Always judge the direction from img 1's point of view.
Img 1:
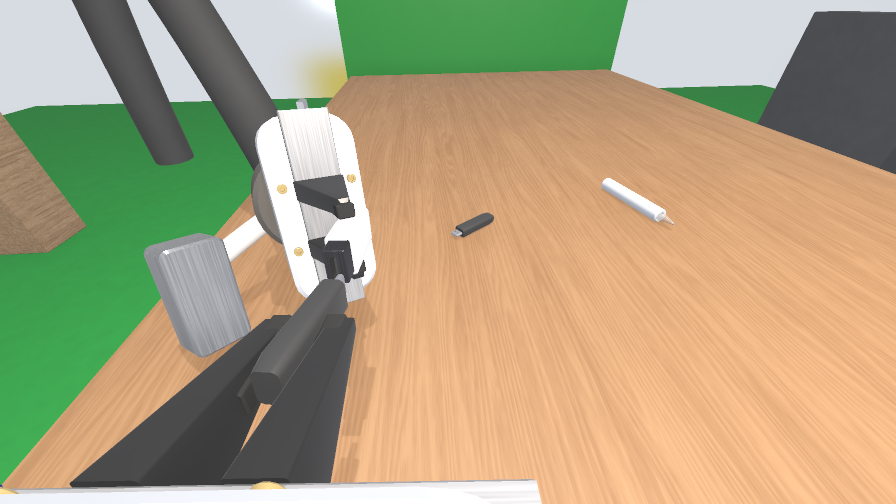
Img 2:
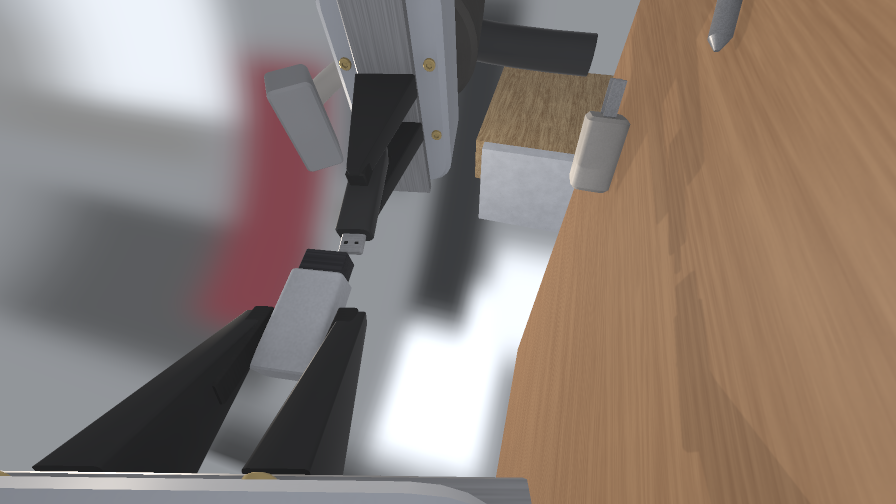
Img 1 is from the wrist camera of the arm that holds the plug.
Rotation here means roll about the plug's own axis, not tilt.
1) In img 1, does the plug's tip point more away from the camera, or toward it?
away
